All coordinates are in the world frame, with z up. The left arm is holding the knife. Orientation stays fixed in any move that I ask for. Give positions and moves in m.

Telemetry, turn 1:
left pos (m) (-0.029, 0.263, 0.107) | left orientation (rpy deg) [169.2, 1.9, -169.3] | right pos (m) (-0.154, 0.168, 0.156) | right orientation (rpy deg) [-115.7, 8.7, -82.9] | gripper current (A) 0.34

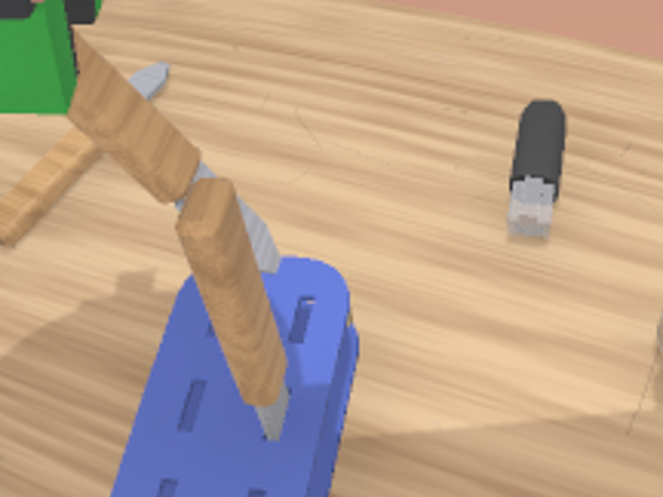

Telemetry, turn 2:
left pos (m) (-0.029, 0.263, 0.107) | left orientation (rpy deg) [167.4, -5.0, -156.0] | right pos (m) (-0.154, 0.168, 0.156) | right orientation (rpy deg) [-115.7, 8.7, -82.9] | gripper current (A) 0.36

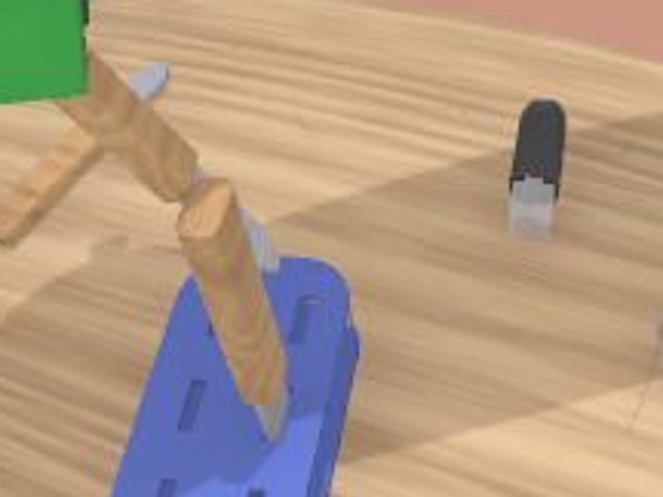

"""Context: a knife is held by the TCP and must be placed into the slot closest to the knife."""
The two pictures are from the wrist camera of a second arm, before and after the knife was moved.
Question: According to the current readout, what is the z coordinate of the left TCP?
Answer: 0.107
